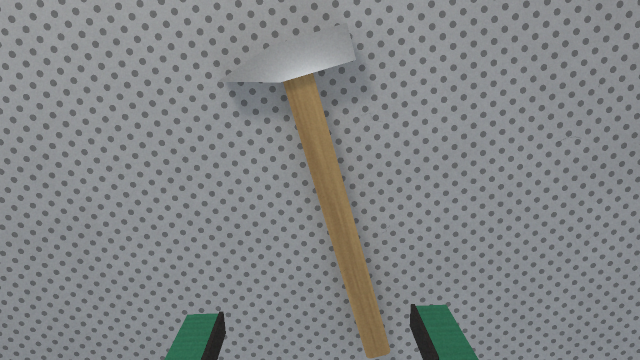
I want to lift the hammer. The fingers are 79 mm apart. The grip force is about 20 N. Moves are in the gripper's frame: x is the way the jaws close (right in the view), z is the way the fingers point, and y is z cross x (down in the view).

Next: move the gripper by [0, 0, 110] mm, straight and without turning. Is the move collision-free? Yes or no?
Yes
